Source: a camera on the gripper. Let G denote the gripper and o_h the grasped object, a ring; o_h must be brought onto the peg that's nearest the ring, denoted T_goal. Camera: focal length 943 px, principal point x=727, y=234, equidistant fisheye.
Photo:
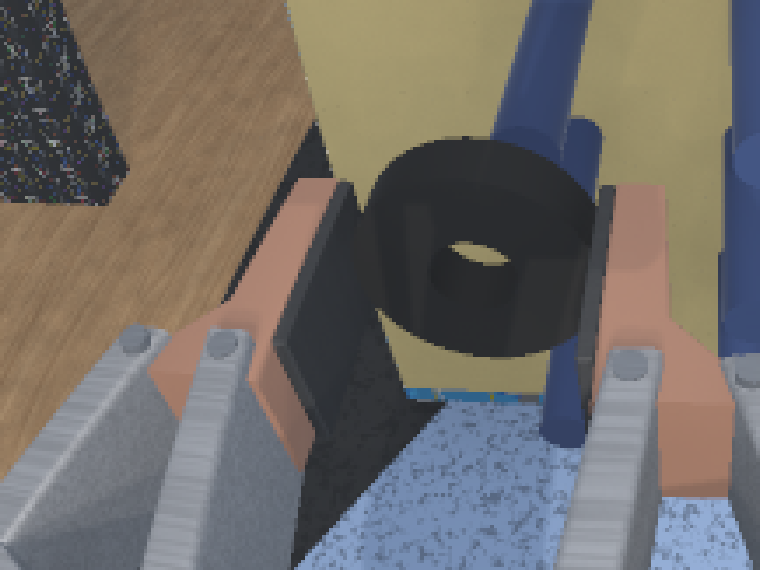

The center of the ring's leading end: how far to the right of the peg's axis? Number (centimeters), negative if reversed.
-0.3

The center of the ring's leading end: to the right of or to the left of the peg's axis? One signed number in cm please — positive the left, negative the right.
+0.3

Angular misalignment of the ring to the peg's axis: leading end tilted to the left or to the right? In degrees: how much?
right, 1°

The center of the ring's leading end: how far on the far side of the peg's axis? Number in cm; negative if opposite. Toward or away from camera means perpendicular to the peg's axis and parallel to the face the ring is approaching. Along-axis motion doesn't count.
-0.3

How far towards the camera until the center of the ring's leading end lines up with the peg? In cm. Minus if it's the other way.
-0.3
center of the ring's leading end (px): x=485, y=232
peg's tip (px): x=523, y=156
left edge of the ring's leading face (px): x=369, y=203
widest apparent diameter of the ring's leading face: 241 px
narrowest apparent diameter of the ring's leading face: 171 px
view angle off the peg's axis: 41°
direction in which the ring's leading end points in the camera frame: [0.00, -0.69, 0.72]
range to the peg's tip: 17.7 cm
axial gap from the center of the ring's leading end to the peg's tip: 2.4 cm
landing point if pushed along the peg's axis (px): x=509, y=140
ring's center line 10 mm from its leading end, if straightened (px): x=474, y=276
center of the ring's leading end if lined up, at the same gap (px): x=502, y=249
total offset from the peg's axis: 0.4 cm
